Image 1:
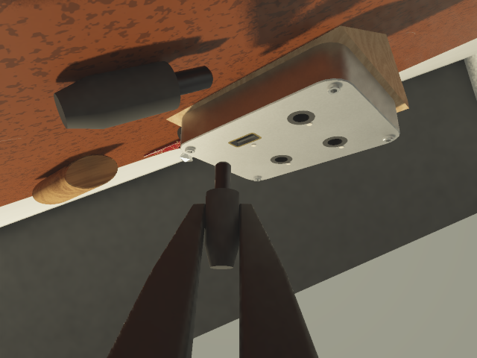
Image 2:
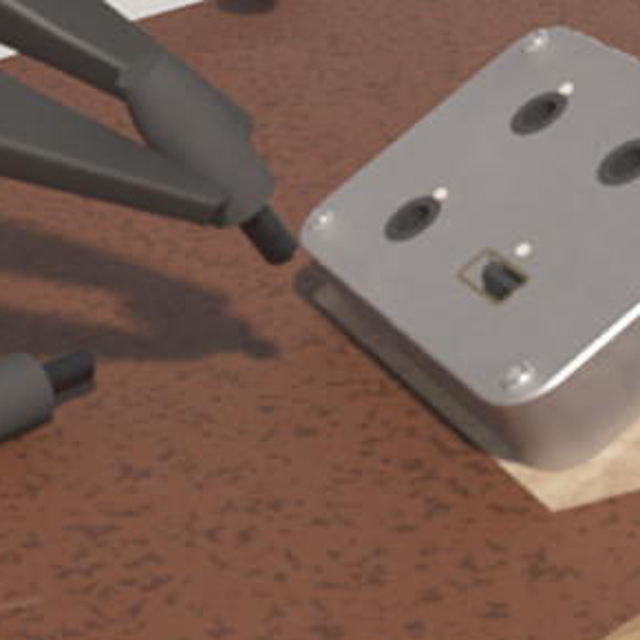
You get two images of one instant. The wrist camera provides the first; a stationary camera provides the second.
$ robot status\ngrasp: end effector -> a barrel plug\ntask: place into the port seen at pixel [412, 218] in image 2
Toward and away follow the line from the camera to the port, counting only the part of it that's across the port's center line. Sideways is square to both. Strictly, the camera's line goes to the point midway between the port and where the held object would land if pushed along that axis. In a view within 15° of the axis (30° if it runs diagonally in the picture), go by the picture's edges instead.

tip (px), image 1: (223, 163)
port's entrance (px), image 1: (301, 117)
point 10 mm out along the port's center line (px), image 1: (302, 142)
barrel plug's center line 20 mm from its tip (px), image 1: (222, 219)
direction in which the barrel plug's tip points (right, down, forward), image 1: [0.00, -0.94, 0.35]
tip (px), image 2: (285, 255)
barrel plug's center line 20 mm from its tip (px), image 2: (205, 153)
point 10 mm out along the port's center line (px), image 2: (380, 172)
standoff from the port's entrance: 20 mm
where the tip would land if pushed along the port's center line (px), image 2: (357, 350)
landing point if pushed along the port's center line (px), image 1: (223, 113)
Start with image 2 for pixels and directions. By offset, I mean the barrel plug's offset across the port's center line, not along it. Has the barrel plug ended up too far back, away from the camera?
No
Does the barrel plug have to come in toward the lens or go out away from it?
out
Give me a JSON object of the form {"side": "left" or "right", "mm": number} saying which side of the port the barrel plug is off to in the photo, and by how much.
{"side": "left", "mm": 19}
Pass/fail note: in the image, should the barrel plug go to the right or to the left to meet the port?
To the right
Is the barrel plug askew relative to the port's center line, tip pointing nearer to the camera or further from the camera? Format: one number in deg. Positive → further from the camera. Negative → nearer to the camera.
0
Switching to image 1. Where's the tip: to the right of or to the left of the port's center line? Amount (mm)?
28 mm left
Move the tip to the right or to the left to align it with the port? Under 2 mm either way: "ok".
right
